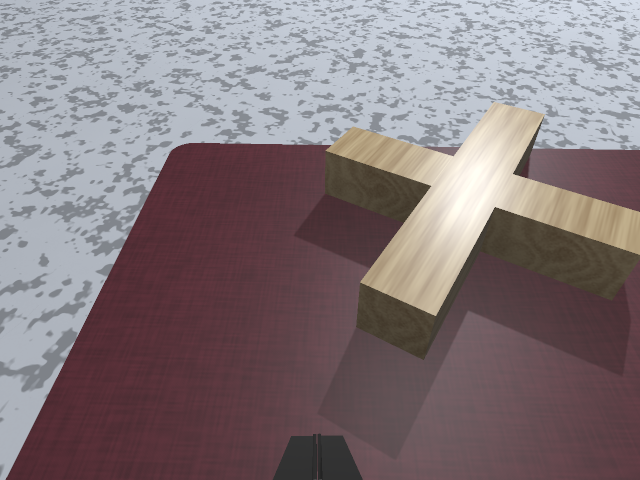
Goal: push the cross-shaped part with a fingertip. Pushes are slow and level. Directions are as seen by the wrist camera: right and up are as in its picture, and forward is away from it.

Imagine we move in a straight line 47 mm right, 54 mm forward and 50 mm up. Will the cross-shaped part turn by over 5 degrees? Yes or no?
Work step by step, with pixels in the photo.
The push goes from [317, 447] to [429, 271].
In the photo, it goes mostly up.
The center of mass is at [466, 202]. Projected to the push's height, it's at [463, 213].
The push's line passes through the center of mass.
Pushing up, through the center of mass, slides it with almost no turn.
Answer: No

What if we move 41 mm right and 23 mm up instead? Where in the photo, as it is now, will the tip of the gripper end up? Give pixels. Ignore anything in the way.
[453, 372]
